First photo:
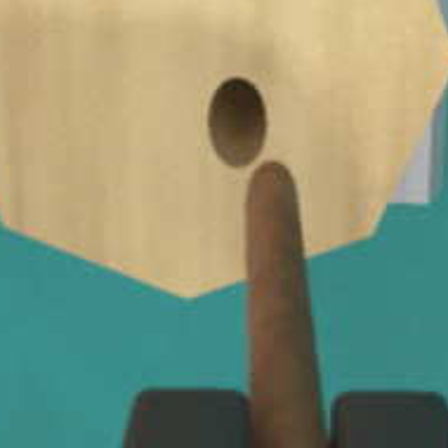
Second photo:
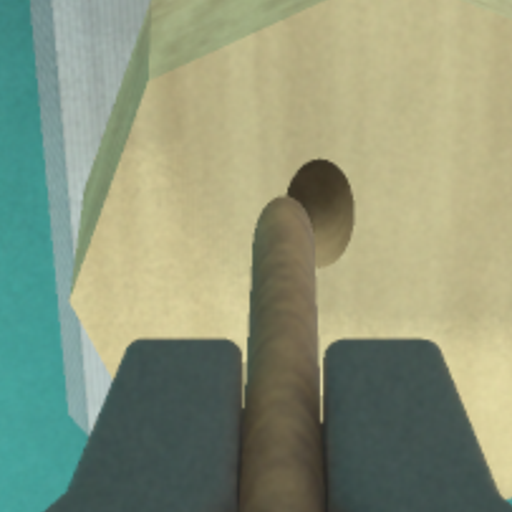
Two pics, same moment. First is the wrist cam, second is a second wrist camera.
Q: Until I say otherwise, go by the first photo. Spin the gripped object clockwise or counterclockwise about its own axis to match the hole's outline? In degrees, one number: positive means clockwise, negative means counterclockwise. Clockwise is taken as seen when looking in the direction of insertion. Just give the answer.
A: -1.3

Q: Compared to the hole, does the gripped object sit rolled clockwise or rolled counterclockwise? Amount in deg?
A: 1.3° clockwise

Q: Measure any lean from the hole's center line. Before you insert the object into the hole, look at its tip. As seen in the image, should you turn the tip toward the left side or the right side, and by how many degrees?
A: The right side, 3.7 degrees

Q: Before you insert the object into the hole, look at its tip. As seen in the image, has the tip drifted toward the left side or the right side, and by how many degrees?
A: The left side, 3.7 degrees

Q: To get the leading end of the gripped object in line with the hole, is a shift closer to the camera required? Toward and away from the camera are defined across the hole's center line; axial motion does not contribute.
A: Yes

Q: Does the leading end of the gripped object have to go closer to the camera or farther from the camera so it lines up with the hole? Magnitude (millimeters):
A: 3 mm closer

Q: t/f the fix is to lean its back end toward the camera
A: true

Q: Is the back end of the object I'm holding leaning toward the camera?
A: No.
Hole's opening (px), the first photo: (237,123)
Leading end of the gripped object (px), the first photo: (271,204)
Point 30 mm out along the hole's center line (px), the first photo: (219,241)
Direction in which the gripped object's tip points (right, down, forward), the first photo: [0.00, -0.29, 0.96]
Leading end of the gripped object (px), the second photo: (283,249)
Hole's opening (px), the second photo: (319,214)
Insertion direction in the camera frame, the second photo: [-0.03, -0.48, 0.87]
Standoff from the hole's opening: 16 mm
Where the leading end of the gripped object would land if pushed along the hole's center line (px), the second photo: (274,189)
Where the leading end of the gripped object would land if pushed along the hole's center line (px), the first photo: (274,146)

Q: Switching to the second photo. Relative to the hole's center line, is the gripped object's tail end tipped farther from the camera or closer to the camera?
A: Closer
